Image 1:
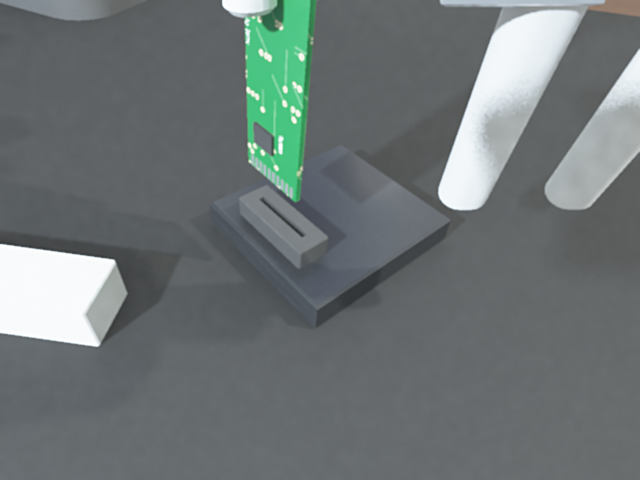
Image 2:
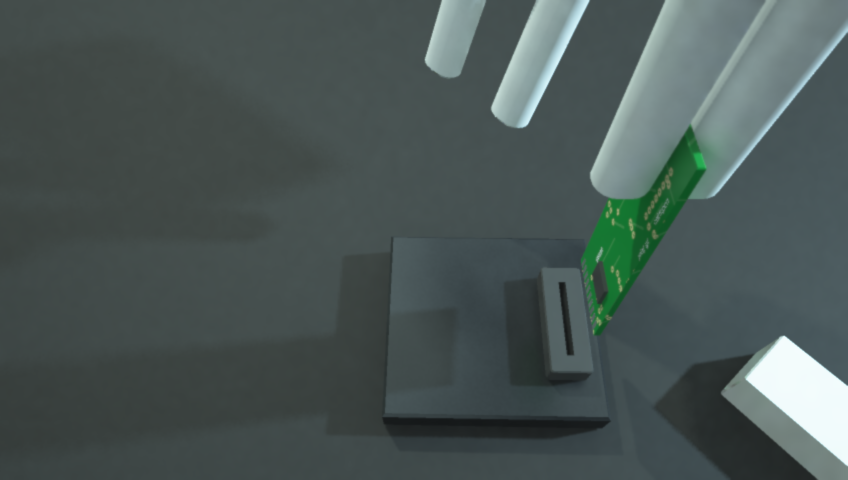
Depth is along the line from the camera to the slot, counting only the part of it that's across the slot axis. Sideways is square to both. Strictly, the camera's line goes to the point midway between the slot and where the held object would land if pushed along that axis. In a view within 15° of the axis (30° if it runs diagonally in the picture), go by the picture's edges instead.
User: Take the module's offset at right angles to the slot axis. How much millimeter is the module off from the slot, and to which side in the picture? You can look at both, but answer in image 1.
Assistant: 2.6 mm to the left
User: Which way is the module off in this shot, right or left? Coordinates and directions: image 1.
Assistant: It's off to the left.
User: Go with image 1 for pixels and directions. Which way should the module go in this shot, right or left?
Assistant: It should go right.
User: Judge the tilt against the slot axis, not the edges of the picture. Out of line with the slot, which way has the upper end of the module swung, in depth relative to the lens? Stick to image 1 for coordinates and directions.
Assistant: Toward the lens
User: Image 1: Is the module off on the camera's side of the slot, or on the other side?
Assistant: the camera's side
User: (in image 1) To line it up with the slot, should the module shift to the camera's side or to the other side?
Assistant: the other side
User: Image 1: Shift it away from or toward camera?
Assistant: Away
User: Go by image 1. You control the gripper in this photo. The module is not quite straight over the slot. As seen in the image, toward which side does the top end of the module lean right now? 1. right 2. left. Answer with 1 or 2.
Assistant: 1
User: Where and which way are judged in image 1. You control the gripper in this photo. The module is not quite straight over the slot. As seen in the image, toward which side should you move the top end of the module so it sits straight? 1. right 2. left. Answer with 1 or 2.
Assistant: 2
